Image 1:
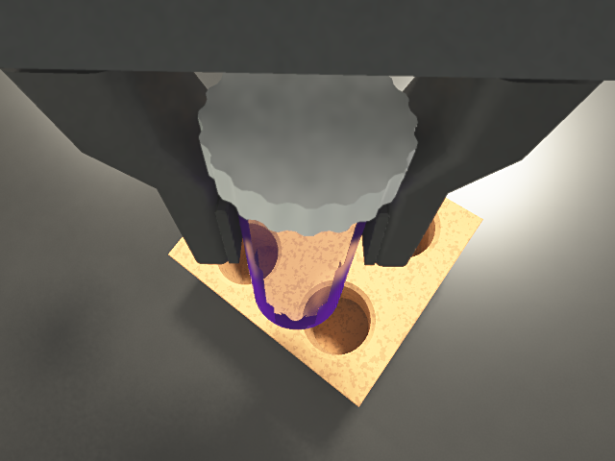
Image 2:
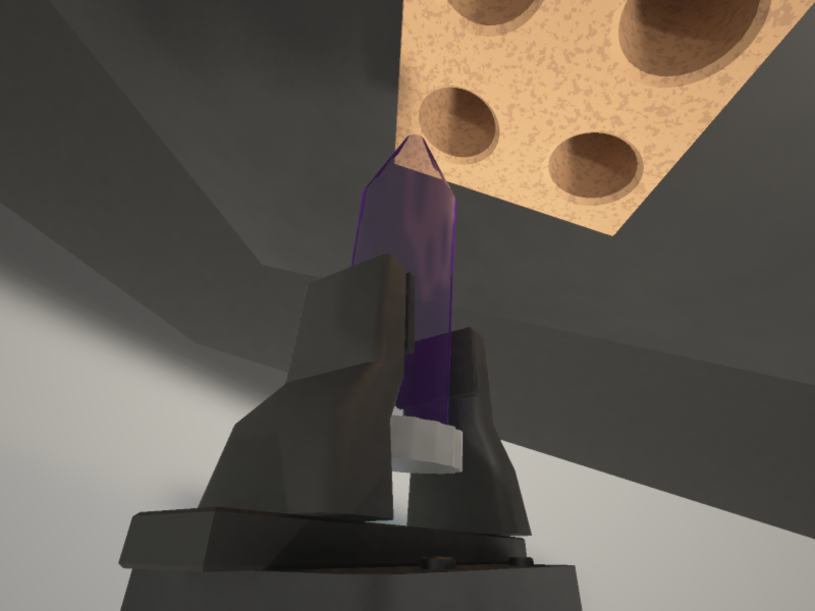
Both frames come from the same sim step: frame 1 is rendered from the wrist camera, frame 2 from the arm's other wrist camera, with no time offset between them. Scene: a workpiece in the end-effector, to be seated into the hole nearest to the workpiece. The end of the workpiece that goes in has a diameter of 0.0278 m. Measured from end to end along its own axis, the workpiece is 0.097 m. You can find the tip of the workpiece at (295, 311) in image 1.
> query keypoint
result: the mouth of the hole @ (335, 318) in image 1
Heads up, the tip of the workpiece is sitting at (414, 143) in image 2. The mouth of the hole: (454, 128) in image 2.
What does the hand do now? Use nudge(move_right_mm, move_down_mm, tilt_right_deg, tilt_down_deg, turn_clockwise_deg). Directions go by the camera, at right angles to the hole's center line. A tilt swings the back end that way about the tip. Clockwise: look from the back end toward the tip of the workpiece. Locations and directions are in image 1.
nudge(13.6, 0.8, -10, 12, 0)
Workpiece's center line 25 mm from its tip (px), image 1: (297, 286)
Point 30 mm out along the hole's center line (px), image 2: (427, 186)
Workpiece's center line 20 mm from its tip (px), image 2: (410, 191)
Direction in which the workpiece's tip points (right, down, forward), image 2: [0.08, -0.90, 0.43]
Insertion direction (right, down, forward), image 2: [0.35, -0.83, 0.43]
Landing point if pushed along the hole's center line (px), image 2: (439, 95)
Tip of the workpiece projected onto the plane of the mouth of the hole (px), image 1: (304, 317)
